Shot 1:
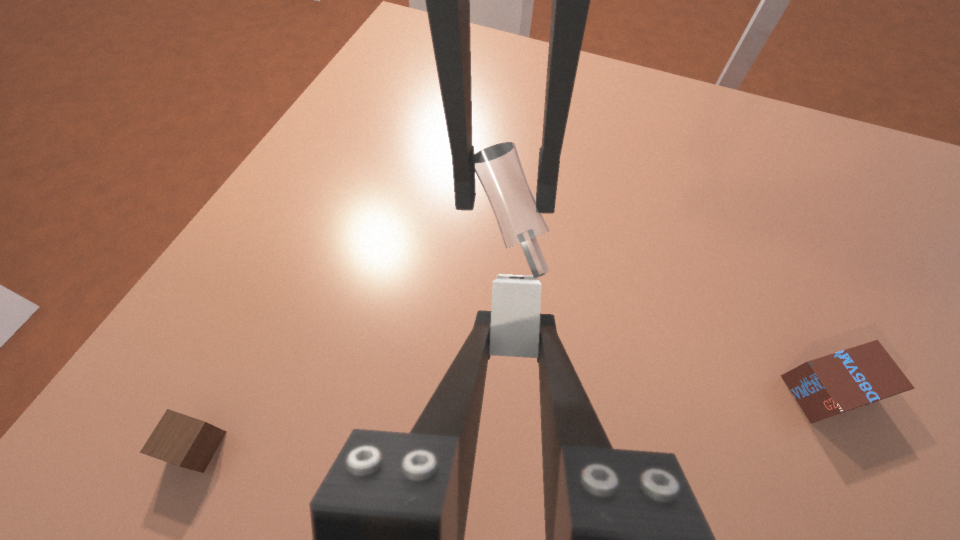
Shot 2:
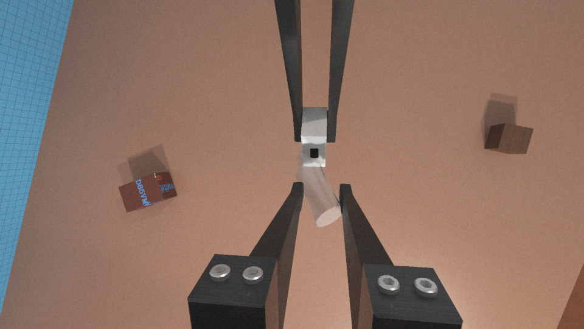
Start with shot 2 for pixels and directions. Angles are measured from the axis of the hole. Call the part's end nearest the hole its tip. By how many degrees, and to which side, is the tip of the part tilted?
25° to the left
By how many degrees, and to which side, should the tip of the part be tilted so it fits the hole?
25° to the right
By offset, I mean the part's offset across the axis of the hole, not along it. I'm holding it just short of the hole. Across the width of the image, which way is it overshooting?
To the left.
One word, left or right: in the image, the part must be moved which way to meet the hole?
right
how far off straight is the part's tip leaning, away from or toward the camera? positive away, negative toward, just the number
+2°
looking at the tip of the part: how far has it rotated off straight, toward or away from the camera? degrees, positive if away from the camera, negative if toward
+2°
